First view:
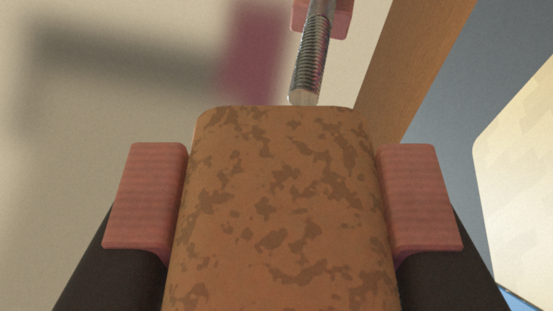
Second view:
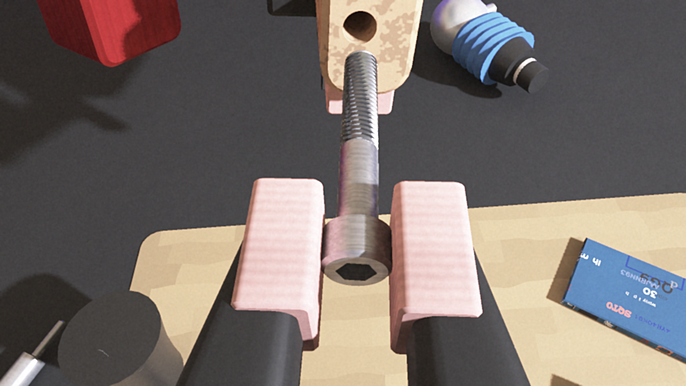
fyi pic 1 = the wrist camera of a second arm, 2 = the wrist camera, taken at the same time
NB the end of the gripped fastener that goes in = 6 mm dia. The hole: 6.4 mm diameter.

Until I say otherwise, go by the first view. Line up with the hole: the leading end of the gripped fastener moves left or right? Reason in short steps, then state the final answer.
Leading end at (302, 100), hole at (283, 127)
Gap along the axis ≈ 6.5 mm
Pushed straight in, it lands at (303, 126)
Its miss has a component of 20.2 px right
Scale that way ≈ 5.64 px/mm
Offset = 20.2 / 5.64 = 3.6 mm
=> Left
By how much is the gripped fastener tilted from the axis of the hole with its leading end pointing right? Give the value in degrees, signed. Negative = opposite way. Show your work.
Leading end at (302, 100)
20 mm back along its center line: (318, 27)
If it were straight, that would be at (299, 33)
The difference has a component of 17.9 px right
At about 4.65 px/mm, that's 17.9 / 4.65 = 3.8 mm
Its rear end leans asin(3.8 / 20) = 11° that way, so its leading end points left
=> -11
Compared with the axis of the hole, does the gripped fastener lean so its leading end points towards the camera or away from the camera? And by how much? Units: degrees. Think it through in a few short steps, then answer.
Leading end at (302, 100)
20 mm back along its center line: (318, 27)
If it were straight, that would be at (299, 33)
The difference has a component of 7.0 px towards the camera
At about 3.95 px/mm, that's 7.0 / 3.95 = 1.8 mm
Its rear end leans asin(1.8 / 20) = 5° that way, so its leading end points away from the camera
=> 5 degrees away
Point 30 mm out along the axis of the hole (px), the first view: (283, 24)
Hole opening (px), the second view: (359, 27)
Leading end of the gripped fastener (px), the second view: (360, 62)
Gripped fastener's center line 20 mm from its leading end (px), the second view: (359, 146)
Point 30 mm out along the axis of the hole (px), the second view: (381, 121)
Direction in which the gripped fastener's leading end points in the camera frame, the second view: [0.04, -0.81, 0.59]
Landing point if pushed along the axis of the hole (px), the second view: (357, 46)
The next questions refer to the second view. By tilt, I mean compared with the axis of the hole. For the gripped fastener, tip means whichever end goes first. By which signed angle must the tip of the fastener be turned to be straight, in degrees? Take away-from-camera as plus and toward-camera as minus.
+9°
